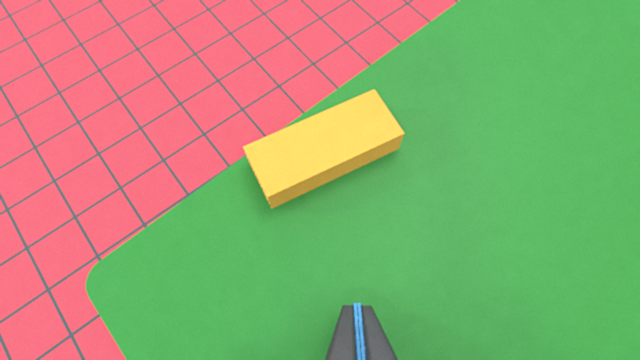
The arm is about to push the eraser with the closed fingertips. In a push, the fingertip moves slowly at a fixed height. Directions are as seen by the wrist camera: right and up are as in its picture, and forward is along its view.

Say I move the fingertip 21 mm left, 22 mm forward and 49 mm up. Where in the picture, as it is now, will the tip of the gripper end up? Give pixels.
(297, 169)

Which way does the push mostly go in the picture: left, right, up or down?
up

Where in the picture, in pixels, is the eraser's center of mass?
(324, 147)

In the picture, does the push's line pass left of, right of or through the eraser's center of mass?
Left of it

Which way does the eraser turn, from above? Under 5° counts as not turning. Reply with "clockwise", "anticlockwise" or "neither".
clockwise

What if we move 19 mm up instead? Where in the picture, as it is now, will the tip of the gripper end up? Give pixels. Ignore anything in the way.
(356, 258)
